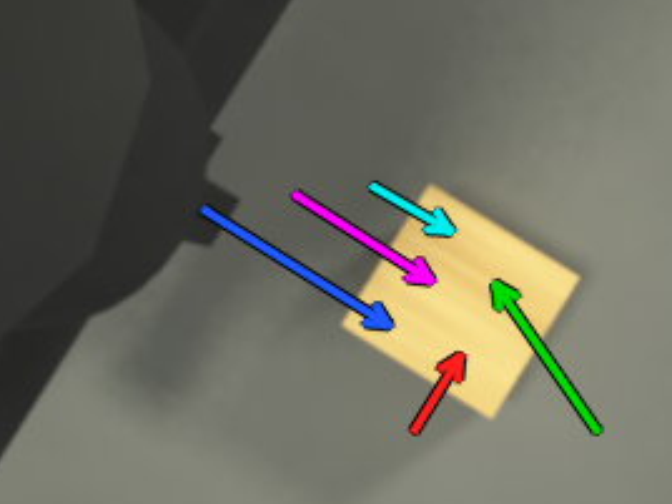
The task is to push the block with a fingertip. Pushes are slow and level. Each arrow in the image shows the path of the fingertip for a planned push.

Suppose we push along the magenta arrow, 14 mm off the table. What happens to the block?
It slides along with almost no turn.
